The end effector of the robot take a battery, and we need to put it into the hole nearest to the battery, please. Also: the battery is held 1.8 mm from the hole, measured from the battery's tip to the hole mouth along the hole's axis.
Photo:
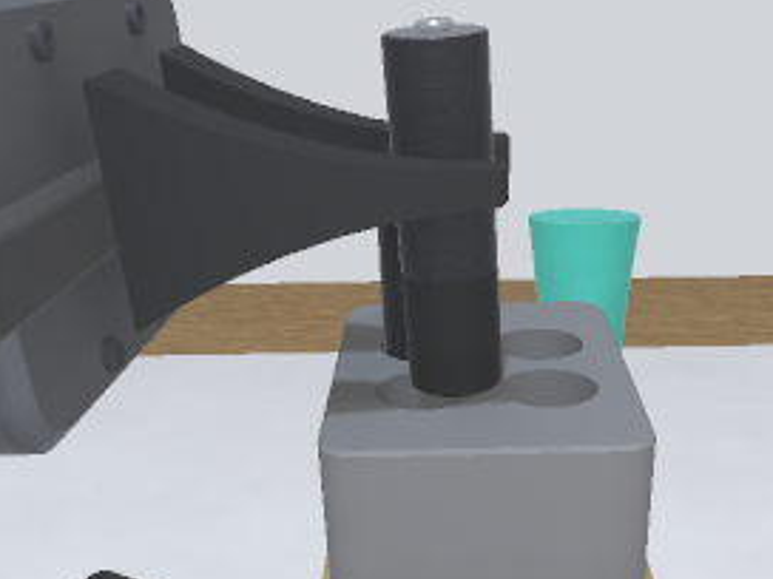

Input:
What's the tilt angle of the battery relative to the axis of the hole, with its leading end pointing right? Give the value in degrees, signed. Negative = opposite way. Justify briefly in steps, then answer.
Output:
Leading end at [456, 379]
50 mm back along its center line: [434, 30]
If it were straight, that would be at [449, 28]
The difference has a component of 15.1 px left
At about 7.58 px/mm, that's 15.1 / 7.58 = 2.0 mm
Its back end leans asin(2.0 / 50) = 2° that way, so its leading end points right
=> 2
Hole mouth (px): [423, 390]
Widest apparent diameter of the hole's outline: 98 px
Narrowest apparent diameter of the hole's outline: 38 px
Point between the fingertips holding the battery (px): [509, 166]
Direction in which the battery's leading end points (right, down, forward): [0.04, 0.86, 0.51]
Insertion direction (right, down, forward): [0.01, 0.87, 0.49]
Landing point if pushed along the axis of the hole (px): [456, 389]
